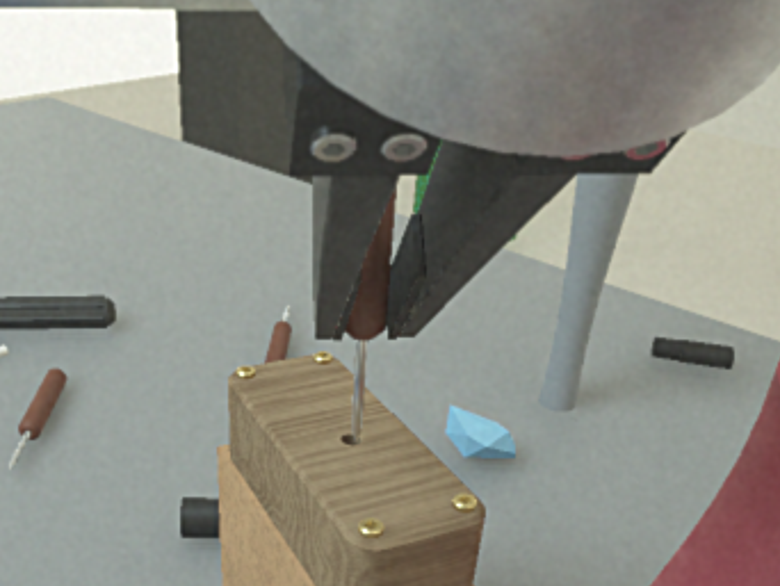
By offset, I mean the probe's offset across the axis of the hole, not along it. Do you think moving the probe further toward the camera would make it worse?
Yes
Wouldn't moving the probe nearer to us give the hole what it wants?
No
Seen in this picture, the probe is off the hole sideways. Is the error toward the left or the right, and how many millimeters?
Toward the right, 1.1 mm
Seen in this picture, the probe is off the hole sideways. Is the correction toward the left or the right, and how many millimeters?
Toward the left, 1.1 mm
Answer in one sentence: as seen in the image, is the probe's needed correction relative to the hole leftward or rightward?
Its needed correction is leftward.
